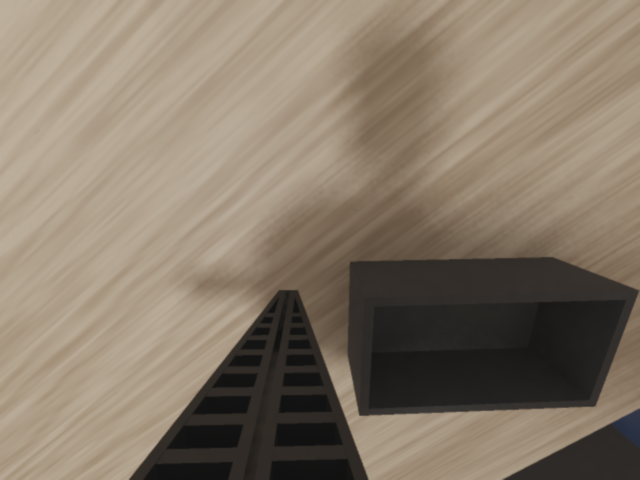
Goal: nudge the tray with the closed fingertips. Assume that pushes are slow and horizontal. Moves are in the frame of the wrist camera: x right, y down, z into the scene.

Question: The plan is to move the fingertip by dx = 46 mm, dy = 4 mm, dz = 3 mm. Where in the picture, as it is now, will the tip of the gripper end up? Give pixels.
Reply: (384, 309)

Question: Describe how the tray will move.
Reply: It slides along with almost no turn.

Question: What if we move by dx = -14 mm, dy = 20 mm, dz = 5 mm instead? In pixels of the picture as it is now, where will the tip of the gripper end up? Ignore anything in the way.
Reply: (261, 340)

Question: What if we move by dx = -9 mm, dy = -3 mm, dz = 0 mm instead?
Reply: (268, 295)

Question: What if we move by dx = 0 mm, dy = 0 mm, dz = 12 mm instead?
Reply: (291, 296)

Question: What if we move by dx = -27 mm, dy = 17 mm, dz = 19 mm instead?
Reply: (243, 324)
